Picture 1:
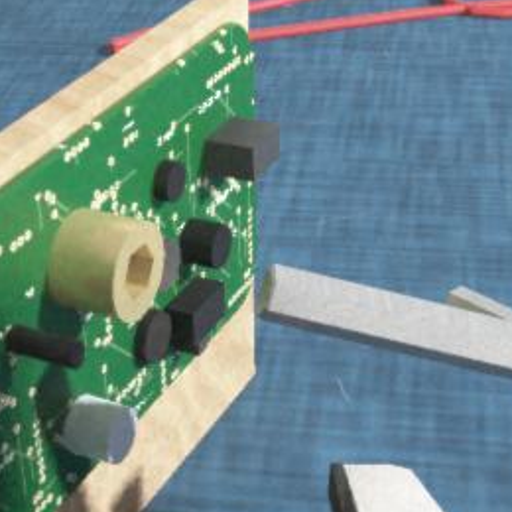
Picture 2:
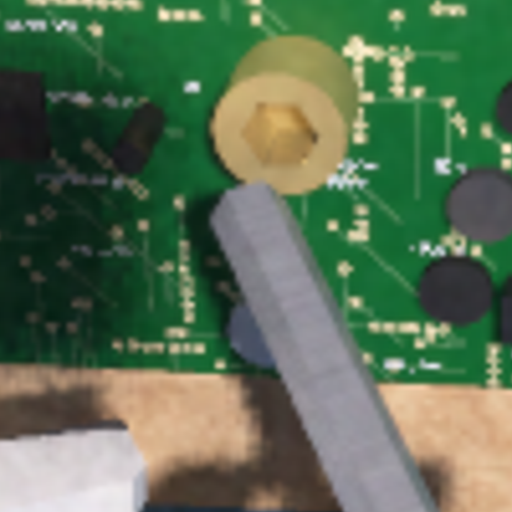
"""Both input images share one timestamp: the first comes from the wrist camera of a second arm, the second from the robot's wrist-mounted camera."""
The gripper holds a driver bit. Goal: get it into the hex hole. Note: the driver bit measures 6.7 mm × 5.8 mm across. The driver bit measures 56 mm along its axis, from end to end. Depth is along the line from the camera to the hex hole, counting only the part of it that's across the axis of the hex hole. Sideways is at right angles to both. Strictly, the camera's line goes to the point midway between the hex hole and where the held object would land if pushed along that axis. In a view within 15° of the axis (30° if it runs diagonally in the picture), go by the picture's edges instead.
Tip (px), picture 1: [264, 291]
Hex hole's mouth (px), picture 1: [139, 272]
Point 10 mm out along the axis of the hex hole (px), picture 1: [213, 289]
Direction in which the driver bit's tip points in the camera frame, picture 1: [-0.97, -0.23, -0.13]
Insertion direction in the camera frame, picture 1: [-0.86, -0.21, 0.46]
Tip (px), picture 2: [246, 205]
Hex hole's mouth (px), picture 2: [280, 135]
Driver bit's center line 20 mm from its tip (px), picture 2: [328, 378]
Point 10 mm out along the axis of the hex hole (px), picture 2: [260, 184]
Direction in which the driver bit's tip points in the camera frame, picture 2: [-0.43, -0.72, 0.54]
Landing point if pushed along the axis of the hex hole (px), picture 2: [279, 122]
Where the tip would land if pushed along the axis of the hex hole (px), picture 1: [138, 263]

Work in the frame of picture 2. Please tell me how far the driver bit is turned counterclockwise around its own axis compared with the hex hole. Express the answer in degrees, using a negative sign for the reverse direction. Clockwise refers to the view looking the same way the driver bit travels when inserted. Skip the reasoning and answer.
2

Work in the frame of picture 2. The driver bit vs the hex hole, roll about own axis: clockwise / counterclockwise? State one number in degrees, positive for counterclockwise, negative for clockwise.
2

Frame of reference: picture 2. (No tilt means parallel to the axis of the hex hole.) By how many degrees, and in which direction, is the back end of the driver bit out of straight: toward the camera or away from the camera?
9°, away from the camera

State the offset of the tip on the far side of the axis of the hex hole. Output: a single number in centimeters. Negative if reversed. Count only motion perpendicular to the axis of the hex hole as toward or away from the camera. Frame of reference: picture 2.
-0.1

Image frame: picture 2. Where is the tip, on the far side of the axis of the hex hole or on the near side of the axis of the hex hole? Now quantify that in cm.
0.1 cm to the near side

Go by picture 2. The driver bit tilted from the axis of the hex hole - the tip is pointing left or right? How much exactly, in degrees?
34° left

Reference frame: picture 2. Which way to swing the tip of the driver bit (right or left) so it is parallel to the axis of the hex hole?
Right
